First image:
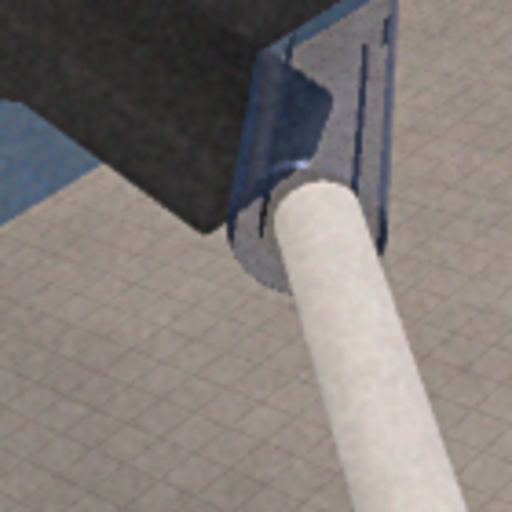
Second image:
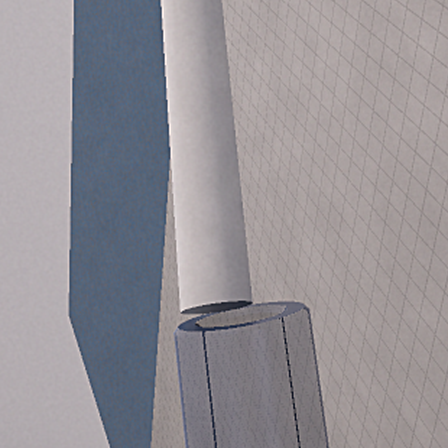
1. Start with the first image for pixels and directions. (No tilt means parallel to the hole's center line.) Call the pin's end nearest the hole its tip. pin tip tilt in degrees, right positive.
-15

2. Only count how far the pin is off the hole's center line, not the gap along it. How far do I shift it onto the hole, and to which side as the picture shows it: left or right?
1 mm to the left

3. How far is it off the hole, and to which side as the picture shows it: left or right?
1 mm to the right

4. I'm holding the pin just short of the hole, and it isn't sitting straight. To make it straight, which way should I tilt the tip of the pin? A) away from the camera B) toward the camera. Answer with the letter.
A

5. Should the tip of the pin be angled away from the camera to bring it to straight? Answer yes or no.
yes

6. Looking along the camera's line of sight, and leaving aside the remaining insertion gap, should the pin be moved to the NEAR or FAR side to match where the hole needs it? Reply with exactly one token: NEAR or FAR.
FAR
